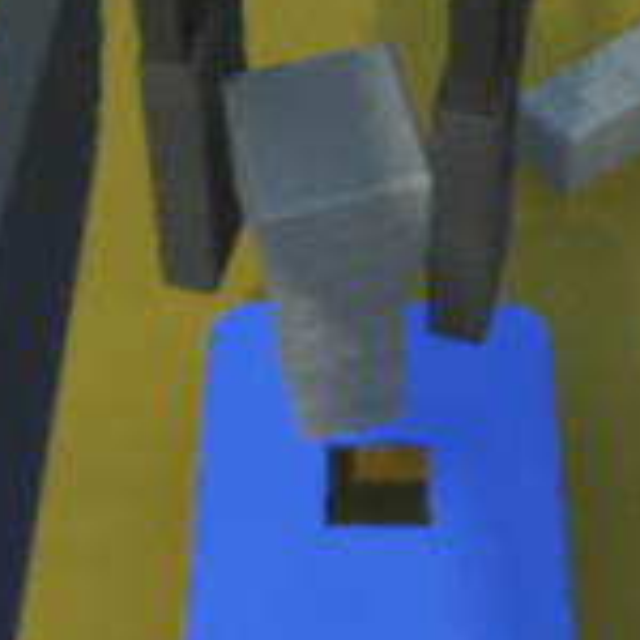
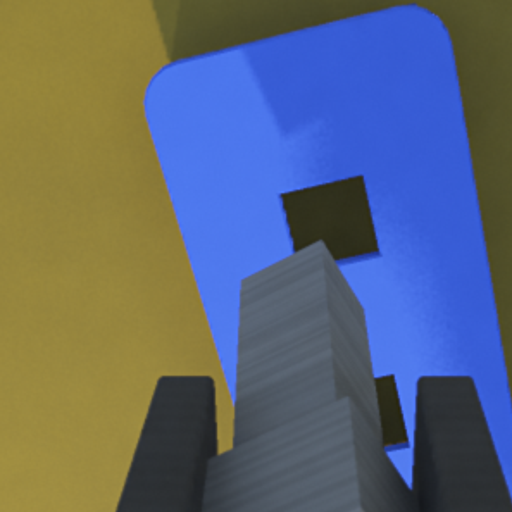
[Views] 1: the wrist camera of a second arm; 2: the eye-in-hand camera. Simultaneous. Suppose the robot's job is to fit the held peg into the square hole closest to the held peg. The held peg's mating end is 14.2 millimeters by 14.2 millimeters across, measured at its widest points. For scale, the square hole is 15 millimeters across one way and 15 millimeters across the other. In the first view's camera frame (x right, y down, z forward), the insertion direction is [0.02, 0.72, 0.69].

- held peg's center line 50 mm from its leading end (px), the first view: x=330, y=192
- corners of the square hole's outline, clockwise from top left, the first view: x=326, y=437, x=428, y=437, x=430, y=526, x=324, y=525
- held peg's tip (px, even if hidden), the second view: x=302, y=291

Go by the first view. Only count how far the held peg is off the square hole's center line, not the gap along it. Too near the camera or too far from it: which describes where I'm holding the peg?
Too near the camera.

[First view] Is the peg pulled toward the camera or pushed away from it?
pulled
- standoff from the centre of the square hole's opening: 24.7 mm
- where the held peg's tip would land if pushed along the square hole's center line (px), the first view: x=341, y=491
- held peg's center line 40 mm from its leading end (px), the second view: x=311, y=458
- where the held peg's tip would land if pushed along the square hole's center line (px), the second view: x=304, y=241

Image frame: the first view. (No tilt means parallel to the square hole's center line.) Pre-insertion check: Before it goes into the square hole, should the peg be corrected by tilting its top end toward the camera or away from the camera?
Its top end should be tilted 10.0° away from the camera.
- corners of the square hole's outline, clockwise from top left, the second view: x=279, y=194, x=363, y=175, x=380, y=255, x=299, y=273

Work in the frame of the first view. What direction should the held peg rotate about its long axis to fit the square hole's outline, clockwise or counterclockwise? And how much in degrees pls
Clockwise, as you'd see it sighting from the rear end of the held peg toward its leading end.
clockwise, 15.5 degrees

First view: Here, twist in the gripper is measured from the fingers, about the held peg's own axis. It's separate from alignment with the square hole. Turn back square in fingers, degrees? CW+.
+28.5°
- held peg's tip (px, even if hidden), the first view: x=338, y=388
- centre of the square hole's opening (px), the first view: x=377, y=480
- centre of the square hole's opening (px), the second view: x=330, y=225
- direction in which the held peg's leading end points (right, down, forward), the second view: [-0.04, -0.58, 0.81]
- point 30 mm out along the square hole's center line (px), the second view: x=333, y=285
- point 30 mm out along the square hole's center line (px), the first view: x=377, y=353

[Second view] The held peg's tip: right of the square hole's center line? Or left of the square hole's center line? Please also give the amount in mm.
left, 4.7 mm

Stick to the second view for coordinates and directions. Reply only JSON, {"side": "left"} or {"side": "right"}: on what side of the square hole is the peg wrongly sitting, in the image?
{"side": "left"}
